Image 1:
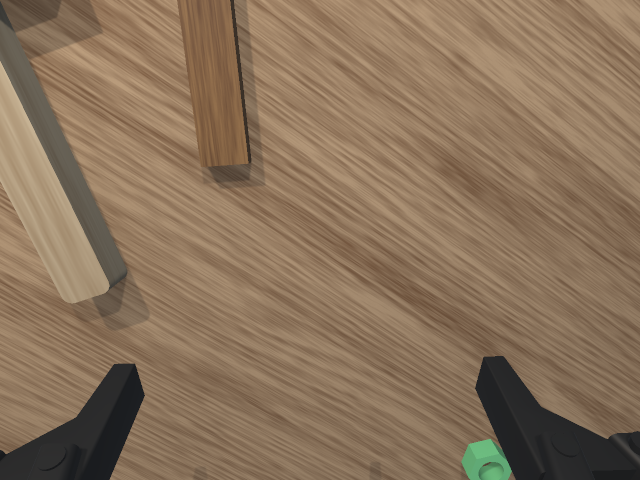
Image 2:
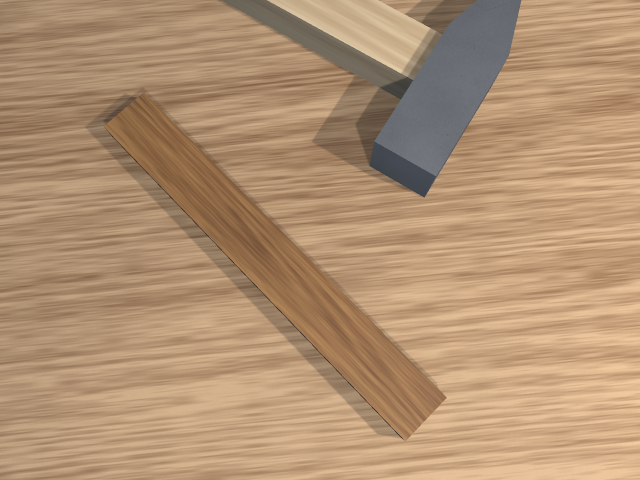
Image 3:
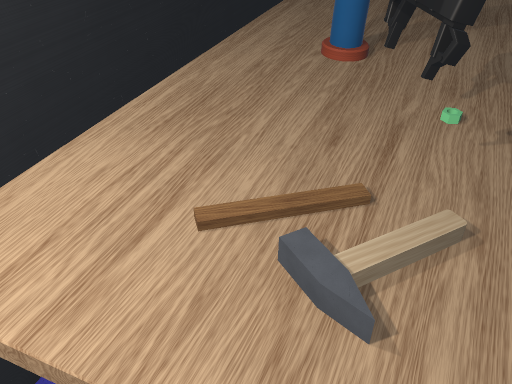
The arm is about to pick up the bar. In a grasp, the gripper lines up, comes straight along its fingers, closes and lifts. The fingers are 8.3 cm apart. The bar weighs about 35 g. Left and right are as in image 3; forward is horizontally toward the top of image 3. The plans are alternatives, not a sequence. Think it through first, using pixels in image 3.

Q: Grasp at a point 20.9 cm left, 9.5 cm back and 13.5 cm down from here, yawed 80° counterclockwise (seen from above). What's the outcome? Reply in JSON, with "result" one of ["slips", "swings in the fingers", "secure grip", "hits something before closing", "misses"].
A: Open fingertips: (166, 216) and (244, 215)
Their height above the table: 0.6 cm
Way in: a finger hits the bar at (245, 206).
Answer: {"result": "hits something before closing"}

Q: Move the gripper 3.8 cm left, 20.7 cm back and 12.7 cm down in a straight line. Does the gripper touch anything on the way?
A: Path of the gripper's tip: (406, 61) to (393, 293)
Height above the table: 14.1 cm to 1.4 cm
After 22.6 cm, a finger hits the hammer at (381, 240).
Answer: Yes
